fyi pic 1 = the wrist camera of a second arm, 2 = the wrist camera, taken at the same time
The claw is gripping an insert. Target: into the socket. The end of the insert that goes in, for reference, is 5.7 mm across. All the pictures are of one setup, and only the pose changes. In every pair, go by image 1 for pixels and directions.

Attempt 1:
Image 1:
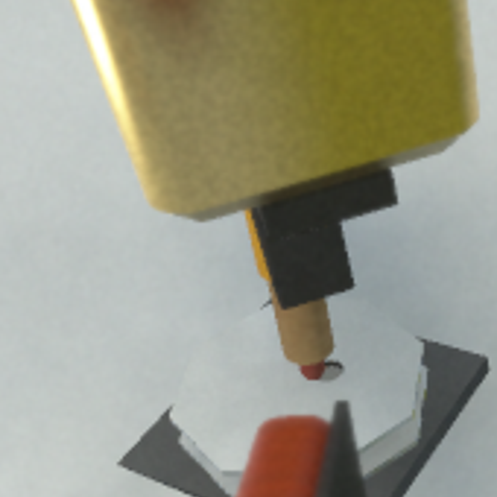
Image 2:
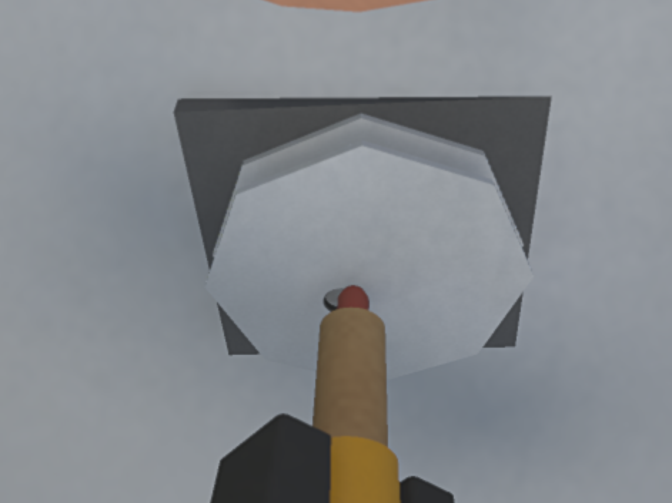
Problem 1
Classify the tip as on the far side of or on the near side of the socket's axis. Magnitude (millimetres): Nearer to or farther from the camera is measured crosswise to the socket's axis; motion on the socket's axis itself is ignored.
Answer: 0 mm
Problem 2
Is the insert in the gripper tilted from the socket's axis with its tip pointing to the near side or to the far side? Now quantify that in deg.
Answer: 0°
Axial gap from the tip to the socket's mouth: 0 mm

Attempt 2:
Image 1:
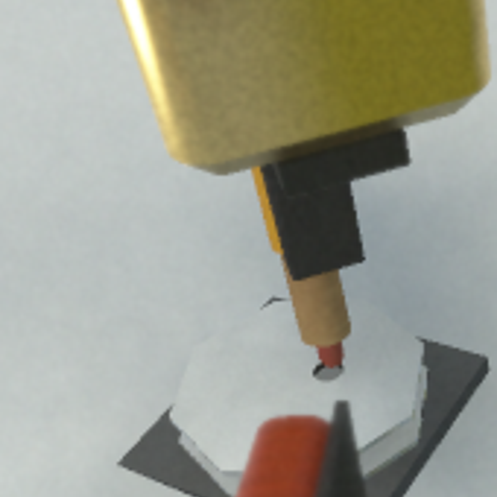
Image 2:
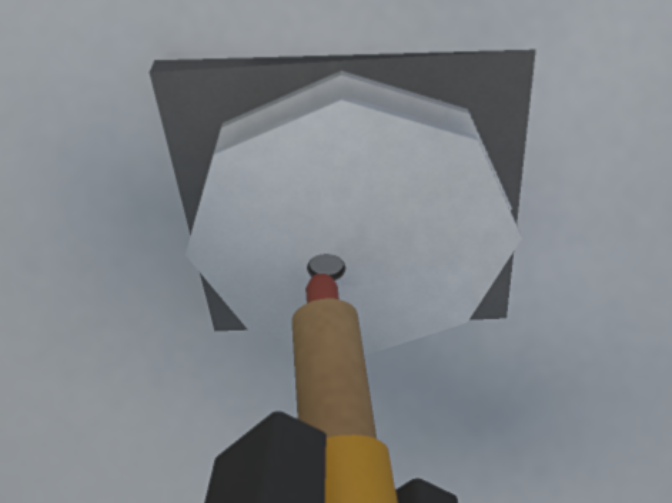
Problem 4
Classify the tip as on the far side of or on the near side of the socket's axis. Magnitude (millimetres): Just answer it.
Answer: 0 mm
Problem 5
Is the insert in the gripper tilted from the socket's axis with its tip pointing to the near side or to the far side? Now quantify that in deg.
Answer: Near side, 9°
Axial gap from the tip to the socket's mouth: 2 mm

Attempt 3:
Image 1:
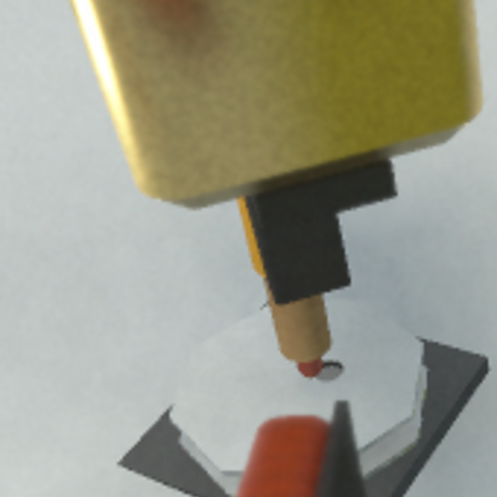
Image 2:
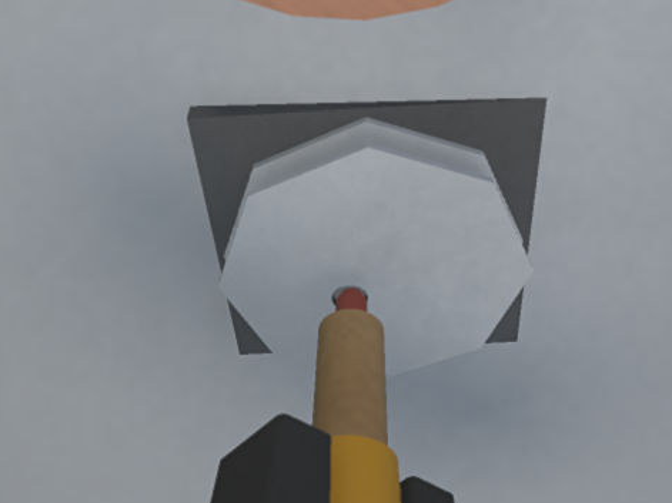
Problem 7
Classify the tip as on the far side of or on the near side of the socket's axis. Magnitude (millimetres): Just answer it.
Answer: Near side, 3 mm
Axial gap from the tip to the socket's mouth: 4 mm

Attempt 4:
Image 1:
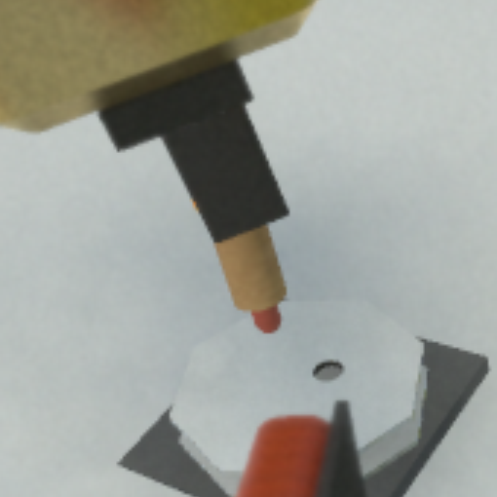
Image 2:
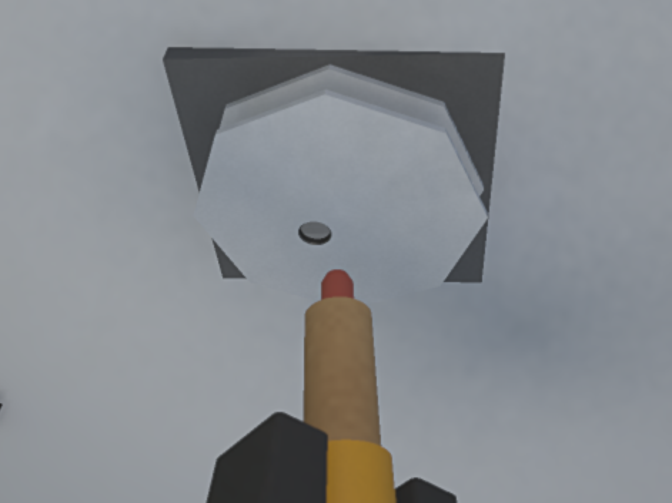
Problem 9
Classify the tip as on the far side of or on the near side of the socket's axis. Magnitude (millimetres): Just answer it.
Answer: Near side, 1 mm
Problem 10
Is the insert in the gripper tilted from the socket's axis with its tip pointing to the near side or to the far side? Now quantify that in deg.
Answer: Near side, 7°
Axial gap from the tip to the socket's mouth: 17 mm

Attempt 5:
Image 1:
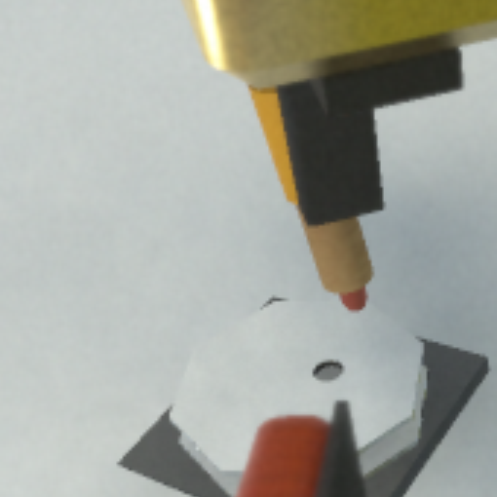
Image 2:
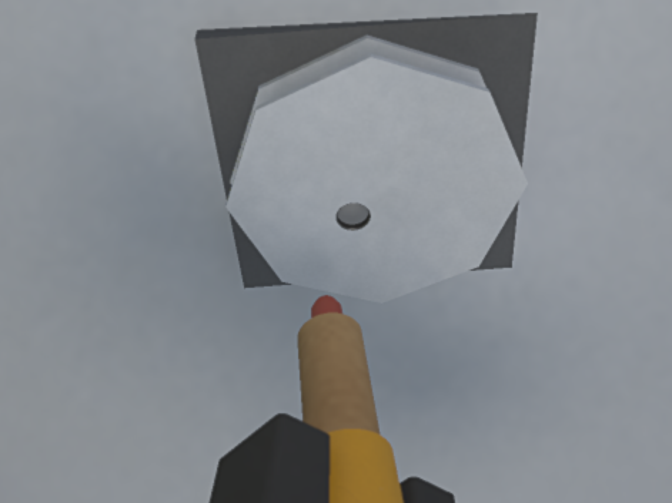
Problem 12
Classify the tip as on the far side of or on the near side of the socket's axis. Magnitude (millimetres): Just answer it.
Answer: Far side, 1 mm
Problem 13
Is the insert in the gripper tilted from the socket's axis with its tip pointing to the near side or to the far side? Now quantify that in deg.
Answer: Near side, 1°
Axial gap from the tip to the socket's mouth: 16 mm

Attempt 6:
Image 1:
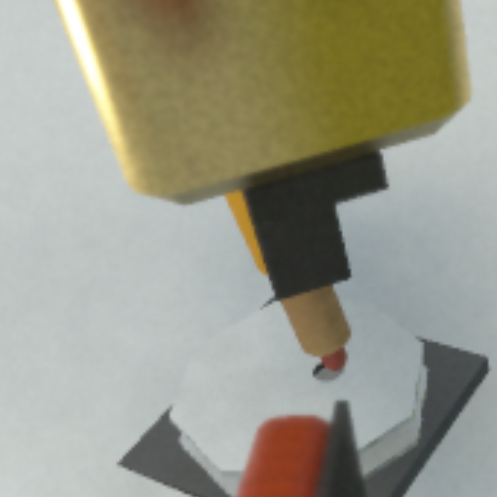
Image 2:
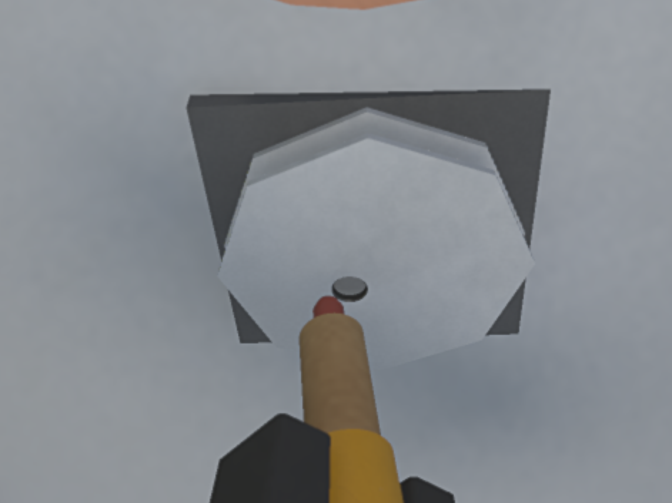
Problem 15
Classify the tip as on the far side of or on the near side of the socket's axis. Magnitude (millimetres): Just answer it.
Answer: Near side, 4 mm
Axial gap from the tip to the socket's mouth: 4 mm
